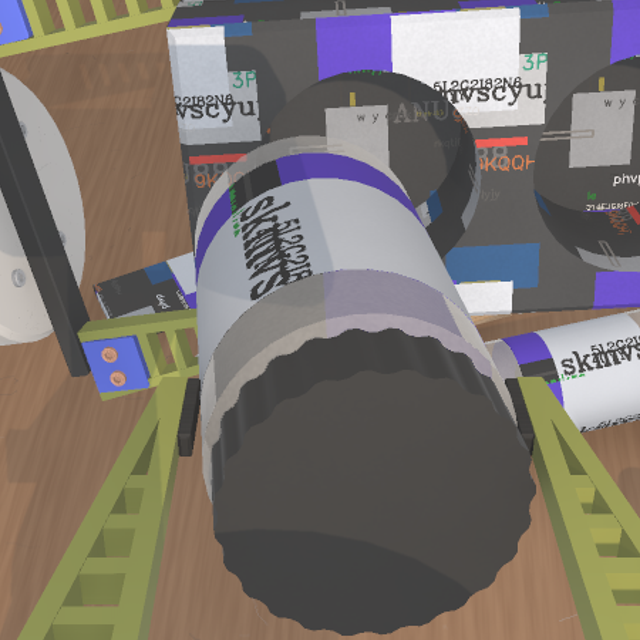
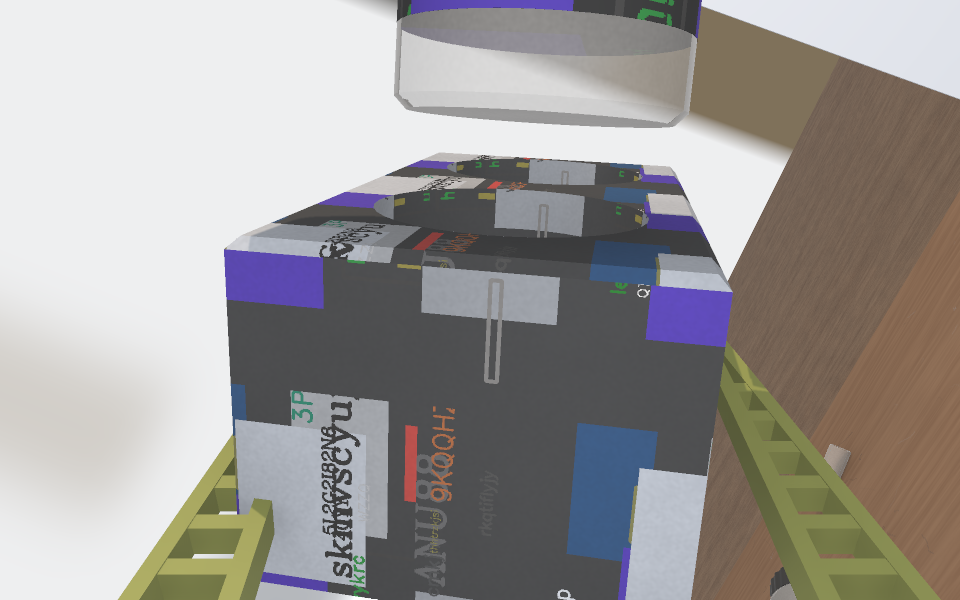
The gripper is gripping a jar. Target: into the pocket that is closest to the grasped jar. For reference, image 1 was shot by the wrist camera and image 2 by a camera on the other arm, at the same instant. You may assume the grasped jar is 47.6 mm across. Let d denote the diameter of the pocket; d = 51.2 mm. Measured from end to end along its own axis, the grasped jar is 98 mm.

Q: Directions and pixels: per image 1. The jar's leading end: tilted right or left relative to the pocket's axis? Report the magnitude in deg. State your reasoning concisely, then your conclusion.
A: Leading end at x=305, y=241
50 mm back along its center line: x=334, y=349
If it were straight, that would be at x=304, y=350
The difference has a component of 29.1 px right
At about 5.68 px/mm, that's 29.1 / 5.68 = 5.1 mm
Its back end leans asin(5.1 / 50) = 6° that way, so its leading end points left
=> 6 deg left

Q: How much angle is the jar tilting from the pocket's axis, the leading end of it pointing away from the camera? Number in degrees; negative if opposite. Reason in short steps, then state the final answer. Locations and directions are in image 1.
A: Leading end at x=305, y=241
50 mm back along its center line: x=334, y=349
If it were straight, that would be at x=304, y=350
The difference has a component of 1.8 px away from the camera
At about 5.02 px/mm, that's 1.8 / 5.02 = 0.4 mm
Its back end leans asin(0.4 / 50) = 0° that way
=> 0

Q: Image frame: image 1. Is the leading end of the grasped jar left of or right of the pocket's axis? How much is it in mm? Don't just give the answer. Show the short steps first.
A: Leading end at x=305, y=241, pocket at x=367, y=183
Gap along the axis ≈ 17.8 mm
Pushed straight in, it lands at x=306, y=211
Its miss has a component of 62.9 px left
Scale that way ≈ 4.41 px/mm
Offset = 62.9 / 4.41 = 14.3 mm
=> 14.3 mm left

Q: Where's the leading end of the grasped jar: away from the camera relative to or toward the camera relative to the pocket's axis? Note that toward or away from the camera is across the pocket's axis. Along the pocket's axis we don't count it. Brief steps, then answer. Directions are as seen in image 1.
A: Image 1: leading end at x=305, y=241, pocket at x=367, y=183
Image 2: leading end at x=538, y=118, pocket at x=510, y=209
Let g be the gap along the axis, d the offset away from image 1's camera, and s the offset to the right in image 1
s ≈ -14.3 mm
In image 1 it looks 10.2 mm out along the axis: 0.34 g + 0.94 d + 0.08 s = 10.2
In image 2 it looks 15.0 mm out along the axis: 0.99 g - 0.02 d + 0.17 s = 15.0
Solving: g = 17.7 mm, d = 5.7 mm
=> Away
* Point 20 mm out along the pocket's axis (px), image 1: x=371, y=215
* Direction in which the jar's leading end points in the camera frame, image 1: [-0.11, -0.48, 0.87]
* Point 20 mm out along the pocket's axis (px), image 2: x=516, y=99
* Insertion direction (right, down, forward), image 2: [-0.04, 0.96, 0.28]
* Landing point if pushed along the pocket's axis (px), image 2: x=532, y=224

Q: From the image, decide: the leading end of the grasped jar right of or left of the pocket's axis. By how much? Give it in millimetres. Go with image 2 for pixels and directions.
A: 4.0 mm right

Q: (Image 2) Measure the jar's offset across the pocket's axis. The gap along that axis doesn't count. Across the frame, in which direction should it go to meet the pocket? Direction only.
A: left
